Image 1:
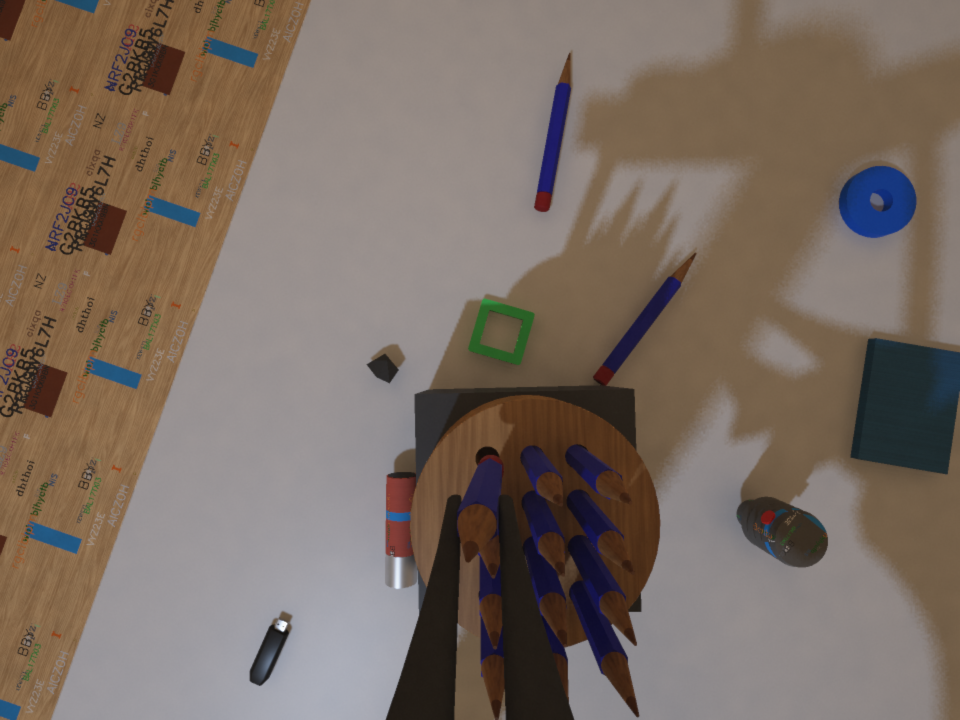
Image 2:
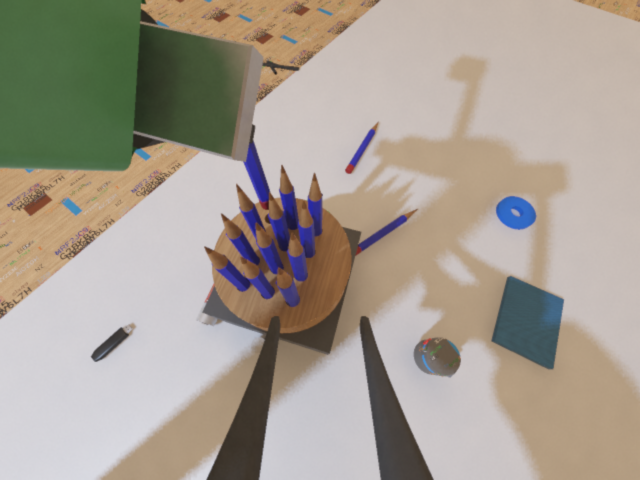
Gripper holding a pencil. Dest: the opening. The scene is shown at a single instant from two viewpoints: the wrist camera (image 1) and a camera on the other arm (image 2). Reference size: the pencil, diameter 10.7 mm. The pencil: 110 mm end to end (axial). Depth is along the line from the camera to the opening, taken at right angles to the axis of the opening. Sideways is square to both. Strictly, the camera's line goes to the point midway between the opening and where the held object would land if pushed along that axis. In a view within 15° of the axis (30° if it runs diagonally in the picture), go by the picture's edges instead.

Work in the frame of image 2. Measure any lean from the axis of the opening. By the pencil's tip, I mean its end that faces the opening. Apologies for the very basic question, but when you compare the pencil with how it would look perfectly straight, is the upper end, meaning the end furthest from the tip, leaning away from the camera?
Yes
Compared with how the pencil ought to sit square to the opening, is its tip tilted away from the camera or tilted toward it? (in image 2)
Toward it
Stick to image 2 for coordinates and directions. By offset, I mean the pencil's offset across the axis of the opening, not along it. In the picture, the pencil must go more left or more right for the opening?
More left
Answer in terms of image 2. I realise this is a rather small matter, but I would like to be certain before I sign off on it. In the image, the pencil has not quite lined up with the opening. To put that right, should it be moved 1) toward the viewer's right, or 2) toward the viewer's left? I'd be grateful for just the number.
2
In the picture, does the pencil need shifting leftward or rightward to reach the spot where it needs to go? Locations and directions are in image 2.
It needs shifting leftward.
